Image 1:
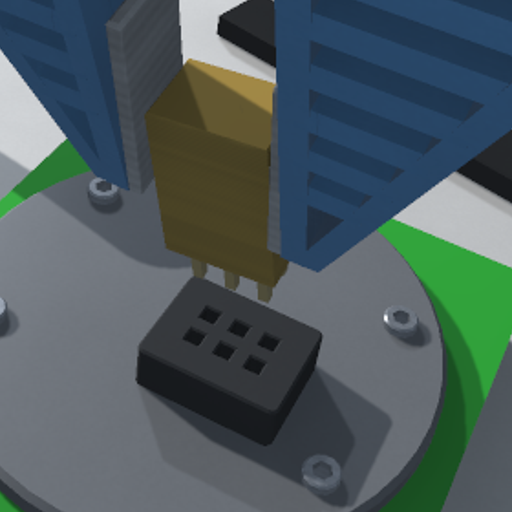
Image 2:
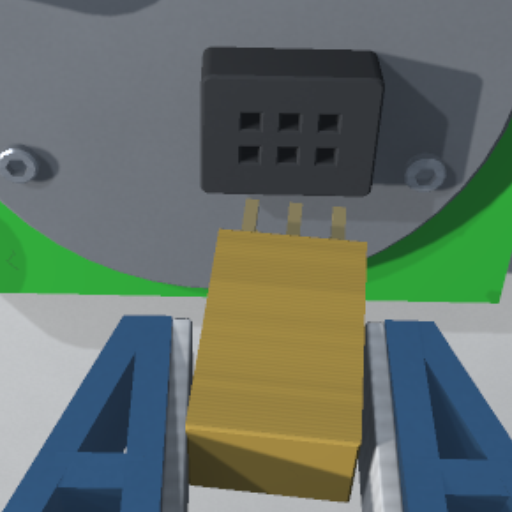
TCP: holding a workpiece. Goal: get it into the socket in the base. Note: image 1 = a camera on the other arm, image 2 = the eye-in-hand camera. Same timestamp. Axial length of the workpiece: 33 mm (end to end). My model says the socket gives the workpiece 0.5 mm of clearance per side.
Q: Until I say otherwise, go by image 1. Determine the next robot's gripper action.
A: Tilt the workpiece's back end 9° right and 7° away from the camera, pivoting on its tip. Shift the workpiece 1 mm away from the camera. Then slide it straight in.
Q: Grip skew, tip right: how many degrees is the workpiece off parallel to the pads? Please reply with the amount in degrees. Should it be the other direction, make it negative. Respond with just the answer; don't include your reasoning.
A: +6
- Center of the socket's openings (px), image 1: (232, 339)
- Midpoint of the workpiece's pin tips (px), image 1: (240, 272)
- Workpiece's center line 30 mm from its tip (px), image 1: (227, 118)
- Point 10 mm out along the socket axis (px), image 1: (240, 294)
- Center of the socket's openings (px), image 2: (289, 139)
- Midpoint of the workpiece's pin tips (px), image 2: (294, 222)
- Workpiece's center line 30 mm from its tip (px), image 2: (272, 442)
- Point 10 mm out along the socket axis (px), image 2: (292, 183)
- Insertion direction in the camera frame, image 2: [0.01, -0.60, 0.80]
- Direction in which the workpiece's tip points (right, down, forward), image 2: [0.12, -0.72, 0.68]
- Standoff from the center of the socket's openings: 16 mm
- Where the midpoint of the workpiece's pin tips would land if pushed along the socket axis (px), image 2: (289, 149)
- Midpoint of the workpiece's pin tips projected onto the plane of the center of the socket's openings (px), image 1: (228, 345)
